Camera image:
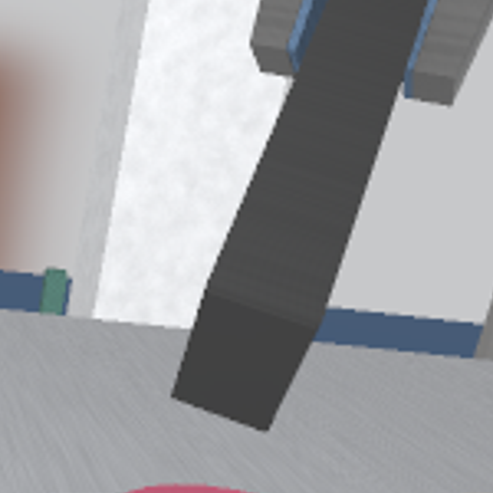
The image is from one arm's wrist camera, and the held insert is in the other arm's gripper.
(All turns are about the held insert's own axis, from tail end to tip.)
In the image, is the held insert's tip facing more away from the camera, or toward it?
toward
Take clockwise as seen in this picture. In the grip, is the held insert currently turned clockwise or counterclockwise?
clockwise
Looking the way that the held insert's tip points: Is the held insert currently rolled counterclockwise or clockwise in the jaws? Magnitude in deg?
counterclockwise, 10°
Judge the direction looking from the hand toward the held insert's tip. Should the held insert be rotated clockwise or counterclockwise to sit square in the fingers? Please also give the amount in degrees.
clockwise, 10°
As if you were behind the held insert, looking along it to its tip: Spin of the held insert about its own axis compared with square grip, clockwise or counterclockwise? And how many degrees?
counterclockwise, 10°
